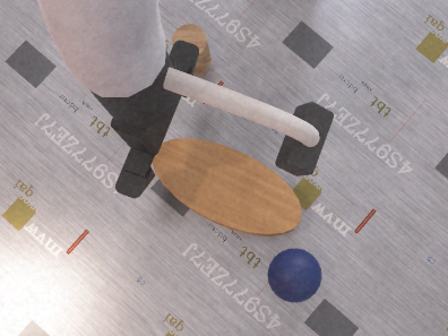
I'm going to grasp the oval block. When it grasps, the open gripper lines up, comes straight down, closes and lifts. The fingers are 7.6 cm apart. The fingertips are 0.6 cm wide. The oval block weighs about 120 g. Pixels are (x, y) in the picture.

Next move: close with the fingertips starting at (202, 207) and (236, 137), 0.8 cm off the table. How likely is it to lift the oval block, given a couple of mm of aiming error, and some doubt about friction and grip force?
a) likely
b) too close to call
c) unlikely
c
